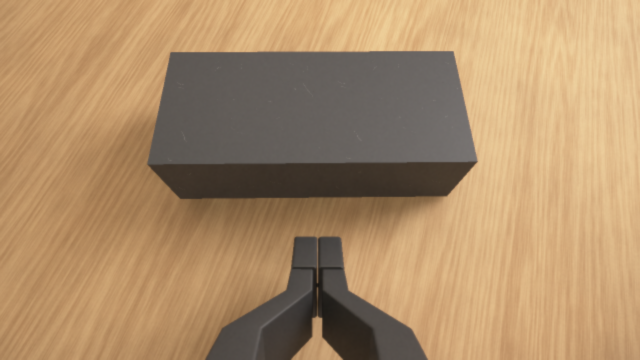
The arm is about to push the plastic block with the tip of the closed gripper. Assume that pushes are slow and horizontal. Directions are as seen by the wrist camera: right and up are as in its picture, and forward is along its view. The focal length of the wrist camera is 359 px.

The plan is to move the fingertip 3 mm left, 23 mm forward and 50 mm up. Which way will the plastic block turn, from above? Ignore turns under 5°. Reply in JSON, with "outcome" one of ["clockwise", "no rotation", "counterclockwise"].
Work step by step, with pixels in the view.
The push goes from [317, 261] to [310, 145].
In the view, it goes mostly up.
The center of mass is at [313, 126].
The push's line passes through the center of mass.
Pushing up, through the center of mass, slides it with almost no turn.
Answer: {"outcome": "no rotation"}
